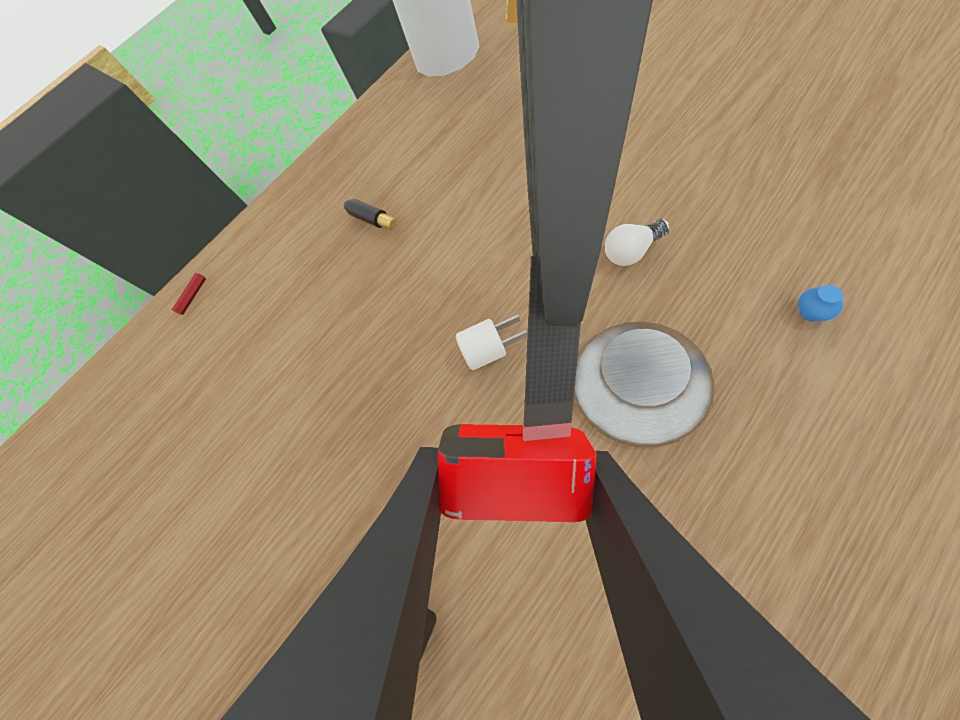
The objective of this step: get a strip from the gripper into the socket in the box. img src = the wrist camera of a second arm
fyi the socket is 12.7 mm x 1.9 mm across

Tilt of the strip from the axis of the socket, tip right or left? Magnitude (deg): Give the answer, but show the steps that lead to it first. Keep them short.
Tip at (546, 437)
20 mm back along its center line: (551, 365)
If it were straight, that would be at (550, 359)
The difference has a component of 0.9 px right
At about 4.32 px/mm, that's 0.9 / 4.32 = 0.2 mm
Its tail end leans asin(0.2 / 20) = 1° that way, so its tip points left
Answer: left, 1 degree
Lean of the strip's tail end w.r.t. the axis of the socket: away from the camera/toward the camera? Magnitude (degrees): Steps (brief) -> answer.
If it were straight, the strip would be seen about 67° from end-on
It's seen about 55° from end-on
Its tail end leans 67 - 55 = 12° toward the camera, so its tip points away from the camera
Answer: toward, 12 degrees
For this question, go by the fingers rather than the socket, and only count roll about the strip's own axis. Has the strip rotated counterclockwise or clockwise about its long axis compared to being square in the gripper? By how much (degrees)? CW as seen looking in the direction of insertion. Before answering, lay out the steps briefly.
Across its tip, its midline runs from (523, 439) to (569, 435)
Square in the fingers, that would run from (522, 437) to (570, 437)
So it's rolled about 10° counterclockwise
Answer: counterclockwise, 10 degrees
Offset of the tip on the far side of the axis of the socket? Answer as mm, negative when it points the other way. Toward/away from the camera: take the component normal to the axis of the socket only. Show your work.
Tip at (546, 437), socket at (530, 434)
Gap along the axis ≈ 1.4 mm
Pushed straight in, it lands at (546, 442)
Its miss has a component of 6.7 px toward the camera
Scale that way ≈ 1.55 px/mm
Offset = 6.7 / 1.55 = 4.3 mm
Answer: -4.3
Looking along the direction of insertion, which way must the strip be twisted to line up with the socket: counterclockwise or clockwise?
clockwise
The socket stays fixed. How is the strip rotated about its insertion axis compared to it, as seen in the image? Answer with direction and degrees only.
counterclockwise 10 degrees
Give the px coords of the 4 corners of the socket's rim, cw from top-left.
(506, 432), (554, 433), (555, 436), (506, 435)
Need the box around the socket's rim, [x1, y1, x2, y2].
[506, 432, 555, 436]
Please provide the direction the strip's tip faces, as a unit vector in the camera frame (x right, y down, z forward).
[0.01, 0.91, 0.41]
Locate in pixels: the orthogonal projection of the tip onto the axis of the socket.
(530, 429)
